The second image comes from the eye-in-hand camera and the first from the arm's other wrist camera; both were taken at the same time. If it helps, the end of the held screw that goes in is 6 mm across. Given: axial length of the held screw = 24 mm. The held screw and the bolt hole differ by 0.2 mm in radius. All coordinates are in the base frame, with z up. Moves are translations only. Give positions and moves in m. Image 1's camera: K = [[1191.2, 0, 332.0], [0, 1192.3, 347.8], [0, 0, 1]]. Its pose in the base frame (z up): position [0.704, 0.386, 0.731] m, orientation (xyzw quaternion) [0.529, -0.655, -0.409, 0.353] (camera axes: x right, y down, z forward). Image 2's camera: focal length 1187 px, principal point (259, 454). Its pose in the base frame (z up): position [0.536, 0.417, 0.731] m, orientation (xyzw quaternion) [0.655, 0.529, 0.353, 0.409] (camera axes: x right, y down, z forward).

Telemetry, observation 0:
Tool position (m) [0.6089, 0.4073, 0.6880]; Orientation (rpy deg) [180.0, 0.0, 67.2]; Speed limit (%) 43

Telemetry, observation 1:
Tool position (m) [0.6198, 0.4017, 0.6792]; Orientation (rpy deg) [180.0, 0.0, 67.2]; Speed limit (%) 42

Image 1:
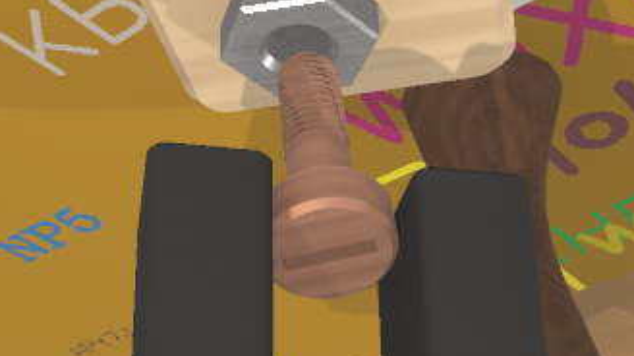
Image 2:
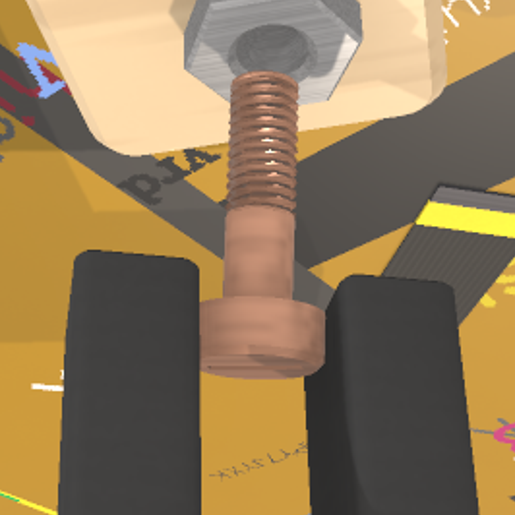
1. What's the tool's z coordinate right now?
0.6792 m
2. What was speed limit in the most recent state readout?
42%
